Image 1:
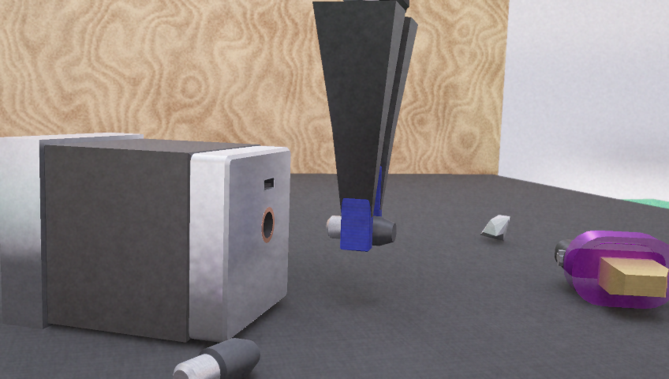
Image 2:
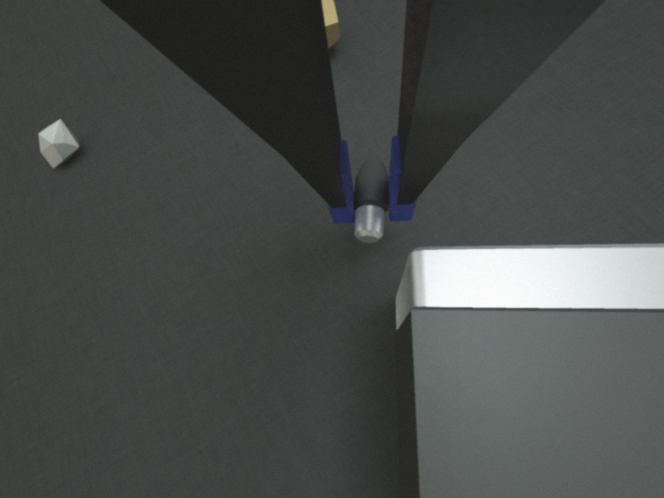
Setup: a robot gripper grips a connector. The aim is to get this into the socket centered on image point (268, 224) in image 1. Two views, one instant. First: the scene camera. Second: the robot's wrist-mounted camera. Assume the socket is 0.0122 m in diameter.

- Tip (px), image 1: [328, 226]
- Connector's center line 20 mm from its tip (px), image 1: [366, 230]
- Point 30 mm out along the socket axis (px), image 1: [331, 230]
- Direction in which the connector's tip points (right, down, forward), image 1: [-0.94, -0.07, 0.33]
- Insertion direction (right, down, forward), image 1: [-0.96, -0.07, 0.27]
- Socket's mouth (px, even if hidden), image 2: [490, 276]
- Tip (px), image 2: [368, 239]
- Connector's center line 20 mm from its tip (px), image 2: [371, 194]
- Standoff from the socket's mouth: 17.1 mm
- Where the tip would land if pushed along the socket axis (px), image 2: [368, 280]
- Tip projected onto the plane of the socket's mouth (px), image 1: [297, 223]

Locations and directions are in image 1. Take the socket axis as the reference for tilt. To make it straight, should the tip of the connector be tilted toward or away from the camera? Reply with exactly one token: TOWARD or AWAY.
TOWARD

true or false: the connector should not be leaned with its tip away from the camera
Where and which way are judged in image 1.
true

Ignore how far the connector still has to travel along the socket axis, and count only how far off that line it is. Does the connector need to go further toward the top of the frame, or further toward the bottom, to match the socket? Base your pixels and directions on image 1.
Further toward the bottom

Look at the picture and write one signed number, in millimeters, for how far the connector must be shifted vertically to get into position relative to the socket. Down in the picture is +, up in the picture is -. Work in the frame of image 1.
+1.7 mm

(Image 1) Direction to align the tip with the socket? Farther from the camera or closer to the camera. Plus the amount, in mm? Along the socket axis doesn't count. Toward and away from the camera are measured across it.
43.0 mm closer

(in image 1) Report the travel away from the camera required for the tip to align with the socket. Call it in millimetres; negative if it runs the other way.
-43.0
